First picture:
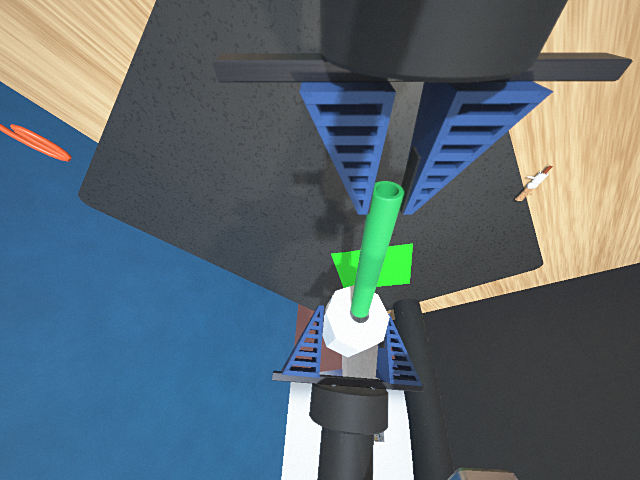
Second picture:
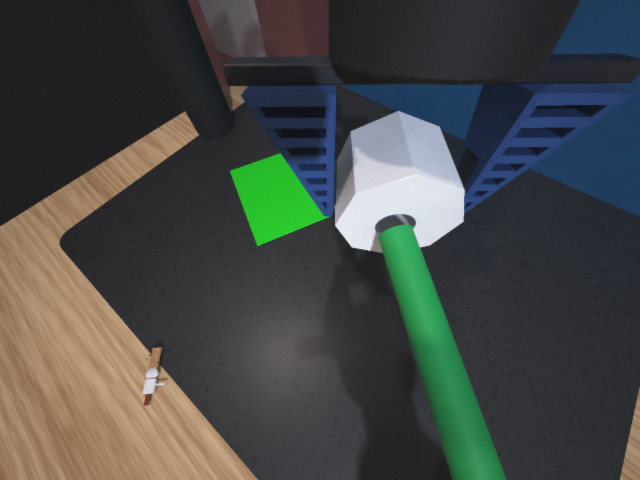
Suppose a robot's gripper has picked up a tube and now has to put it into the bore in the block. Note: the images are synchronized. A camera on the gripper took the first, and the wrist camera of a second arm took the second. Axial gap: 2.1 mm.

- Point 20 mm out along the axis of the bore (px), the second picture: (401, 264)
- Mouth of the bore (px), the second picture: (394, 226)
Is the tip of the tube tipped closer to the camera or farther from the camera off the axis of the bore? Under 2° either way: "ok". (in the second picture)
Closer
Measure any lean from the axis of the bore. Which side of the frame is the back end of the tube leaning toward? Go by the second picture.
Right
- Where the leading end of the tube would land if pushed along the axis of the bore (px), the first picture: (359, 309)
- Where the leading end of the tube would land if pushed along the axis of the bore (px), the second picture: (394, 229)
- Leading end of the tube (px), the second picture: (395, 233)
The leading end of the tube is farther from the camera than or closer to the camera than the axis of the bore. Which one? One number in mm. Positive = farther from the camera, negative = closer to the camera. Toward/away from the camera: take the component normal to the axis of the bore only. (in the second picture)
2.5
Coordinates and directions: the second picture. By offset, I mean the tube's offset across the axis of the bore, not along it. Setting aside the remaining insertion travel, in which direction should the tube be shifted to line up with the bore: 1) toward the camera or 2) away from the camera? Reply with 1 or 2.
1
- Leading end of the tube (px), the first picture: (359, 309)
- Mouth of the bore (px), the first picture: (359, 312)
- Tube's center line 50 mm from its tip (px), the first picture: (367, 277)
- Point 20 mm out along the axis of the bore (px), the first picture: (367, 305)
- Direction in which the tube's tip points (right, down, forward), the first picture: [0.00, 0.67, 0.75]
